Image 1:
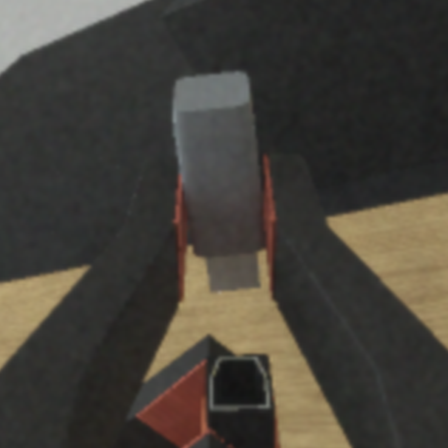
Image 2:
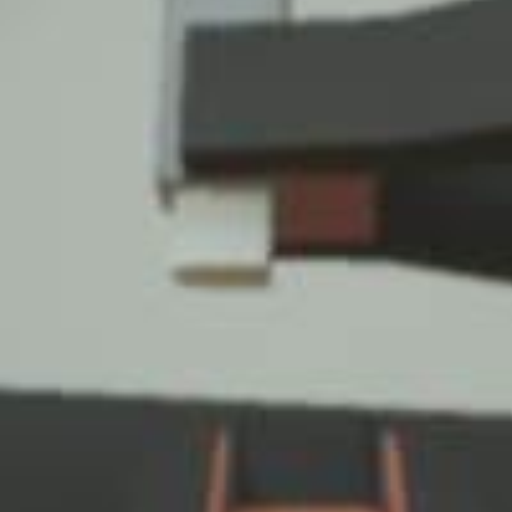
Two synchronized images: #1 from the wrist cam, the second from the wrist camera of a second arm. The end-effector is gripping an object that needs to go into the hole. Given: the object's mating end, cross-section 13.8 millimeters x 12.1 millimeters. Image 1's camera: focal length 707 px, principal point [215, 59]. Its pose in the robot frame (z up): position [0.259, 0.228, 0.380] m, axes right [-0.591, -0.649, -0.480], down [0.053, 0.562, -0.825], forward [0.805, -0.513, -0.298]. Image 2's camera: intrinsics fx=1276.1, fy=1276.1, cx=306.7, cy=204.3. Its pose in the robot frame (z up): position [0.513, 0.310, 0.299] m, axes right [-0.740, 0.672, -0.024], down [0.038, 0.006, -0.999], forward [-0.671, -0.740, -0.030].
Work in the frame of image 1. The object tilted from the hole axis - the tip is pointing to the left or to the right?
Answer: Right
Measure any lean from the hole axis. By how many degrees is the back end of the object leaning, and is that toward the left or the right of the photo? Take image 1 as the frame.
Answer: 5°, toward the left.
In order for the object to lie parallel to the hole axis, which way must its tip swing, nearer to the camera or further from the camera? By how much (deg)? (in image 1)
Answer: Nearer, 1°
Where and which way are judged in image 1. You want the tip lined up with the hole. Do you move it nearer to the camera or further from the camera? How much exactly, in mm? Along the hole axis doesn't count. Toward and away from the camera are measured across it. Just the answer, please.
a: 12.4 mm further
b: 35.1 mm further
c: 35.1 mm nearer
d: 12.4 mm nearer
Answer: d
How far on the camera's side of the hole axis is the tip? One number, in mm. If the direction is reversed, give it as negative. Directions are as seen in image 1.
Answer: -12.4
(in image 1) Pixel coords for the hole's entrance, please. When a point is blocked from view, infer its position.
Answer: [238, 382]
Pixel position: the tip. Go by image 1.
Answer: [234, 272]
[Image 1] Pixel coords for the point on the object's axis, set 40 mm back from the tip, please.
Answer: [215, 127]
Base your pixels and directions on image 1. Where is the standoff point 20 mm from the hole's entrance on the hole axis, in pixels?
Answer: [237, 315]
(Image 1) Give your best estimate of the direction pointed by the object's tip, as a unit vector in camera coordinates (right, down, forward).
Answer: [0.12, 0.92, 0.37]
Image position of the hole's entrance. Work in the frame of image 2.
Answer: [307, 430]
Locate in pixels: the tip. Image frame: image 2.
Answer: [221, 277]
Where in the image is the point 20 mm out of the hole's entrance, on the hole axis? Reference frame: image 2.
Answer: [307, 293]
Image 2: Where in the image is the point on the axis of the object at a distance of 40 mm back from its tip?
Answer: [229, 30]
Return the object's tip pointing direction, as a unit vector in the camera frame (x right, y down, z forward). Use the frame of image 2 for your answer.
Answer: [-0.01, 0.94, -0.35]
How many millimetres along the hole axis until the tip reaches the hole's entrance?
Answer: 22.5 mm
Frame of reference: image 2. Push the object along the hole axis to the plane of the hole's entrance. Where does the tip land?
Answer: [216, 429]
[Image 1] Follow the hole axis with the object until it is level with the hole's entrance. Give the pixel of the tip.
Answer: [236, 344]
